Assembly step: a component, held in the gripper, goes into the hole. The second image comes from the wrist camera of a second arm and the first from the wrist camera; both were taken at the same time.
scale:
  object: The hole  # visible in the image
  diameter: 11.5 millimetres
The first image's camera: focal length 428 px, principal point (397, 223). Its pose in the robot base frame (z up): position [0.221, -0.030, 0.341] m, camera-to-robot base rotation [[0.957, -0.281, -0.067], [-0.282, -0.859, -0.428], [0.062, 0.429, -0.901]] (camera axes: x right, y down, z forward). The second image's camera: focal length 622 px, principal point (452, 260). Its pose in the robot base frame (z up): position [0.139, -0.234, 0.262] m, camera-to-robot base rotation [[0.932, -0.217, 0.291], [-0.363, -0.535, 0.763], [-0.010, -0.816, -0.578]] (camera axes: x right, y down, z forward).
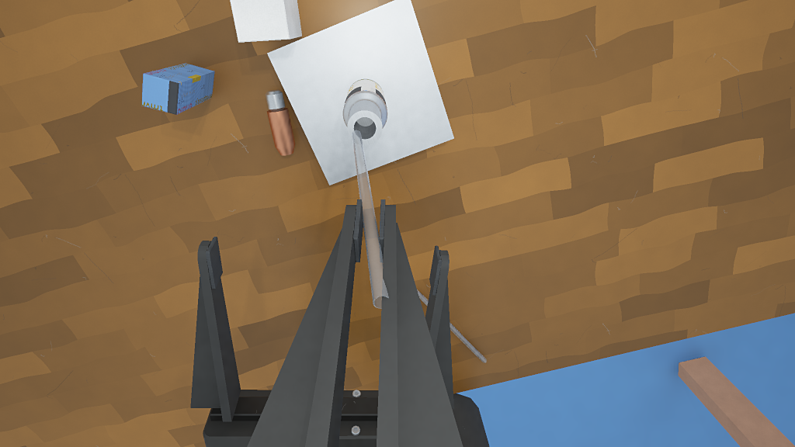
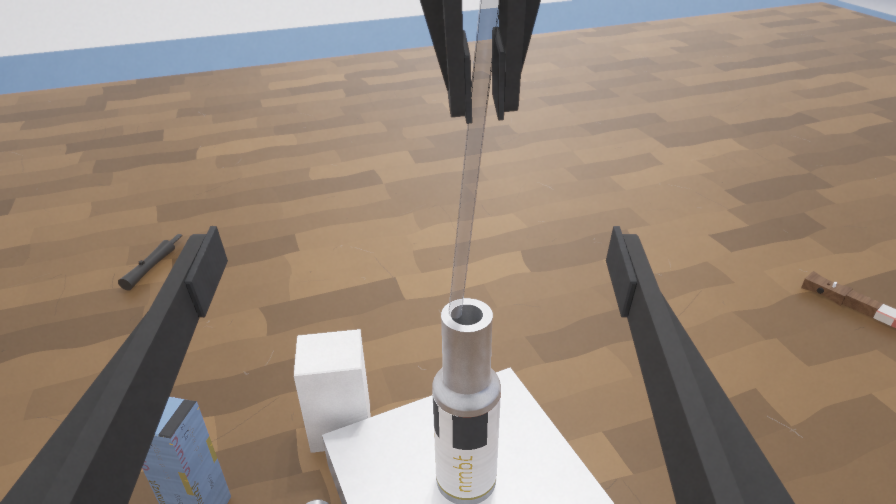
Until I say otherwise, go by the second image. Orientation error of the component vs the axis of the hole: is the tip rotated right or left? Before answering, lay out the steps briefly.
Tip at (455, 313)
50 mm back along its center line: (468, 197)
If it were straight, that would be at (453, 186)
The difference has a component of 14.3 px right
At about 3.35 px/mm, that's 14.3 / 3.35 = 4.3 mm
Its rear end leans asin(4.3 / 50) = 5° that way, so its tip points left
Answer: Left

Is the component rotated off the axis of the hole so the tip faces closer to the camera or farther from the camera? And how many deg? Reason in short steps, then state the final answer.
Tip at (455, 313)
50 mm back along its center line: (468, 197)
If it were straight, that would be at (453, 186)
The difference has a component of 9.9 px closer to the camera
At about 1.63 px/mm, that's 9.9 / 1.63 = 6.1 mm
Its rear end leans asin(6.1 / 50) = 7° that way, so its tip points farther from the camera
Answer: 7° farther

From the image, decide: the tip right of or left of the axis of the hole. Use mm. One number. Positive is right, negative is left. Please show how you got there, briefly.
Tip at (455, 313), hole at (466, 314)
Gap along the axis ≈ 3.0 mm
Pushed straight in, it lands at (455, 319)
Its miss has a component of 11.8 px left
Scale that way ≈ 2.83 px/mm
Offset = 11.8 / 2.83 = 4.2 mm
Answer: -4.2

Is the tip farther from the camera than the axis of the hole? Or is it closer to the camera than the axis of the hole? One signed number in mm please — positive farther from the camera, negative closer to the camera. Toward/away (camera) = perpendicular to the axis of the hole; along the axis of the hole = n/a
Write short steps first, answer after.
The second image: tip at (455, 313), hole at (466, 314)
The first image: tip at (356, 134), hole at (364, 128)
Let g be the gap along the axis, d the offset away from the second image's camera, and s the offset to the right in the second image
s ≈ -4.2 mm
In the second image it looks 0.4 mm out along the axis: 0.76 g + 0.65 d + 0.01 s = 0.4
In the first image it looks 3.4 mm out along the axis: 0.22 g - 0.97 d + 0.03 s = 3.4
Solving: g = 3.1 mm, d = -2.9 mm
Answer: -2.9
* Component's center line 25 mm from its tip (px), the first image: (359, 154)
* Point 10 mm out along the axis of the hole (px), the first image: (364, 132)
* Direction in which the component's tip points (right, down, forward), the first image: [-0.13, -0.54, 0.83]
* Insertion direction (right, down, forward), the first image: [-0.06, -0.43, 0.90]
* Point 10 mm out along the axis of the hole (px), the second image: (466, 292)
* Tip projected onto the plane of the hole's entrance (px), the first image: (356, 133)

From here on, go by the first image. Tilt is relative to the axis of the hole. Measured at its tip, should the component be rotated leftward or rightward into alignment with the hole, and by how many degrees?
Rightward, 4°

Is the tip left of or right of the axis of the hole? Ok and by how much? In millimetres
4.4 mm left
